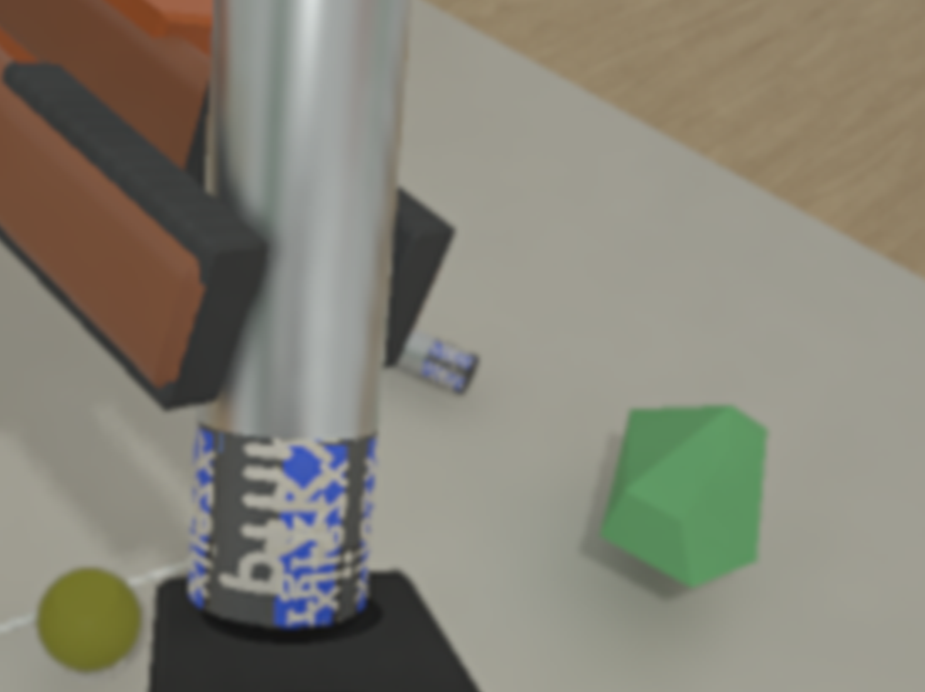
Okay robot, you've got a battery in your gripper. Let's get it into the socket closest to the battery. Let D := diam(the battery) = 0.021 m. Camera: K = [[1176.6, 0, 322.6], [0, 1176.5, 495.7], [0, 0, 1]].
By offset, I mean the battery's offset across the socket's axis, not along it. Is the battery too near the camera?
No
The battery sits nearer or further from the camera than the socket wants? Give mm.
Further, 2 mm.
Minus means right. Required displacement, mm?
-2 mm
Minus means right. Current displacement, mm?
2 mm
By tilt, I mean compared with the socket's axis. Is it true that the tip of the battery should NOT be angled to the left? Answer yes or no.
yes
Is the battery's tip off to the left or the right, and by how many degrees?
The left, 3.6°
